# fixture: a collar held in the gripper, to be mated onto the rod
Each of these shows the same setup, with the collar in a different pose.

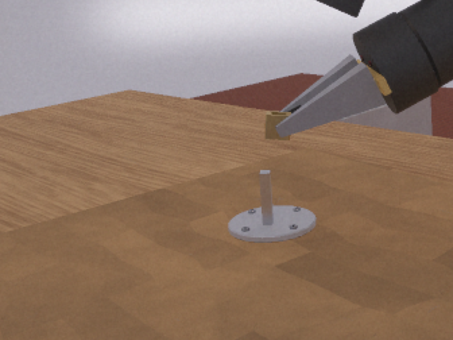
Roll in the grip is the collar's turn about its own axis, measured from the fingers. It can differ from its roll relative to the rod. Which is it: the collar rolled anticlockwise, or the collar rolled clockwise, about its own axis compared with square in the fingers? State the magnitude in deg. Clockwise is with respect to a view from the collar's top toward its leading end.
Clockwise, 8°

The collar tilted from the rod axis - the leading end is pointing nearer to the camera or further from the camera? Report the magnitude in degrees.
Nearer, 4°

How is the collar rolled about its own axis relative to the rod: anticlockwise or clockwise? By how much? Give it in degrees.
Anticlockwise, 3°

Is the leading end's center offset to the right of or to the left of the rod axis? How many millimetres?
Right, 12.0 mm

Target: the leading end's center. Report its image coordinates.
[277, 137]

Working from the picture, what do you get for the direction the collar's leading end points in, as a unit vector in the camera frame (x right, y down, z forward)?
[-0.05, 1.00, 0.06]

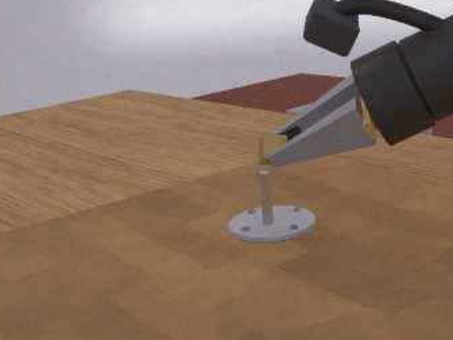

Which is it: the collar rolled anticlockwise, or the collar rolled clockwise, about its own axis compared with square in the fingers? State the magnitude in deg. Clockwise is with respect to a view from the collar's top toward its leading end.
Anticlockwise, 18°

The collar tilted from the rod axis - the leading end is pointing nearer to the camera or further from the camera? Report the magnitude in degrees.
Nearer, 31°

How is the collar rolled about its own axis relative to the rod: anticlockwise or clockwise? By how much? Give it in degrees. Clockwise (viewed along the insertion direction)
Anticlockwise, 19°

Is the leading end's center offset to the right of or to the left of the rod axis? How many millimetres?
Right, 7.3 mm

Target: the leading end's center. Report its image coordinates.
[273, 161]

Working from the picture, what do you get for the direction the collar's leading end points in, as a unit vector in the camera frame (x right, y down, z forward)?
[0.04, 0.92, -0.40]

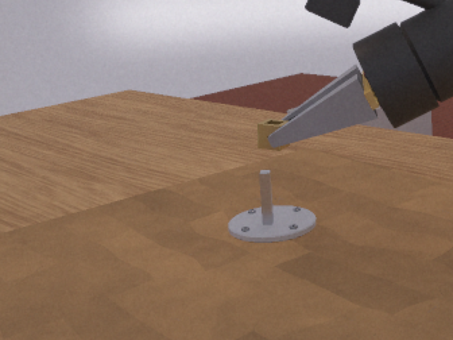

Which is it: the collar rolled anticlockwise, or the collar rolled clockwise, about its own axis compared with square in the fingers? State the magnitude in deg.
Clockwise, 21°

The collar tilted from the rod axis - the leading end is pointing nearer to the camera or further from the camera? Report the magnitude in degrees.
Further, 1°

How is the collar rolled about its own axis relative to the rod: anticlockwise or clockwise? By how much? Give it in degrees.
Clockwise, 21°

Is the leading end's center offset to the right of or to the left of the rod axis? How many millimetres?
Right, 8.6 mm

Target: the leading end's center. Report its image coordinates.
[274, 146]

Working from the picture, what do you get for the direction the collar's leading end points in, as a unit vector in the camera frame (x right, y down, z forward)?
[-0.02, 0.99, 0.13]
